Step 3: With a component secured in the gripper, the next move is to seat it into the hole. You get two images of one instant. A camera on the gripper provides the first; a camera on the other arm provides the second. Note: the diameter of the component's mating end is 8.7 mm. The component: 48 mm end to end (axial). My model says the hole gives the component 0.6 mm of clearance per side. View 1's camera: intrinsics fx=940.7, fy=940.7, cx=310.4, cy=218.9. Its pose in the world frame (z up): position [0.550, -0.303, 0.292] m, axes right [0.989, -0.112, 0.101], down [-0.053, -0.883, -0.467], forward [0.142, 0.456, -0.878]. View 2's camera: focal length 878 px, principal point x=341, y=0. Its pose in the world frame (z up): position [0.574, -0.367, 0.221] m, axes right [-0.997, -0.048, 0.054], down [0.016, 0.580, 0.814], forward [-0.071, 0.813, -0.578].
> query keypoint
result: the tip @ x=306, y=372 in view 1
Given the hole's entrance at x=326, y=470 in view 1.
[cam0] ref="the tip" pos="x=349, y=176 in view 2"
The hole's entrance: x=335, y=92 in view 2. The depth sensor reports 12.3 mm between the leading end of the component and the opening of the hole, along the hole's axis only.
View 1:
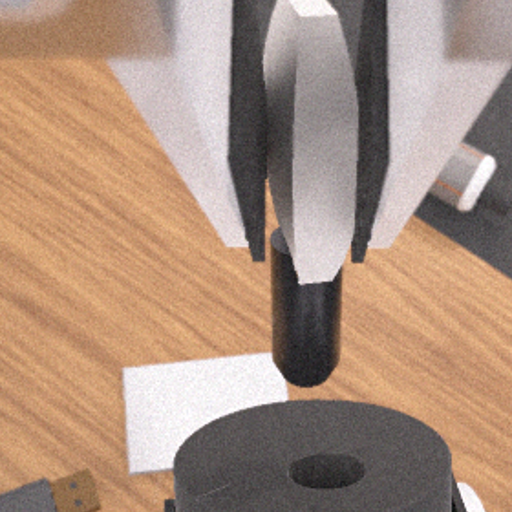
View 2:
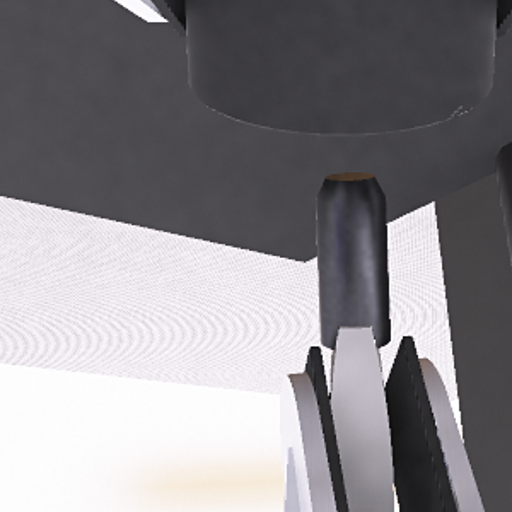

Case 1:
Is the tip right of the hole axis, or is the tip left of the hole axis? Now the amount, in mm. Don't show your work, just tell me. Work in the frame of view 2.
Right, 1.7 mm
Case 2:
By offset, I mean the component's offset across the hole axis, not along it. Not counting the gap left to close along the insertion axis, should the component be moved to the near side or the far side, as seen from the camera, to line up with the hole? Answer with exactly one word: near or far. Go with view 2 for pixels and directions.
near
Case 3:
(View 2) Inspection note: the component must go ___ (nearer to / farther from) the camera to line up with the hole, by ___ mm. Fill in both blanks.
Nearer to, 2.9 mm
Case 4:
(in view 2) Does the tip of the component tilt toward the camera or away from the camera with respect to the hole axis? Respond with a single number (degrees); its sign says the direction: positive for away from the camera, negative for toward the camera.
+18
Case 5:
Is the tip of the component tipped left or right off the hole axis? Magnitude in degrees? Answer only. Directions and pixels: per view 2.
Left, 2°
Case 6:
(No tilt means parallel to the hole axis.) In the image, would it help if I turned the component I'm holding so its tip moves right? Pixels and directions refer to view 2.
Yes
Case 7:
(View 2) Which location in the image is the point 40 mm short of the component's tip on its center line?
x=361, y=505
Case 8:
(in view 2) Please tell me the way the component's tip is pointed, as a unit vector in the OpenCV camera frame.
[-0.03, -1.00, 0.04]
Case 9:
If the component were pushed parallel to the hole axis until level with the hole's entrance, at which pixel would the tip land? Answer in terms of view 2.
x=350, y=83
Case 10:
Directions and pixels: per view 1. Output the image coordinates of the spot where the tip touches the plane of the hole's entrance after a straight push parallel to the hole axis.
x=308, y=461
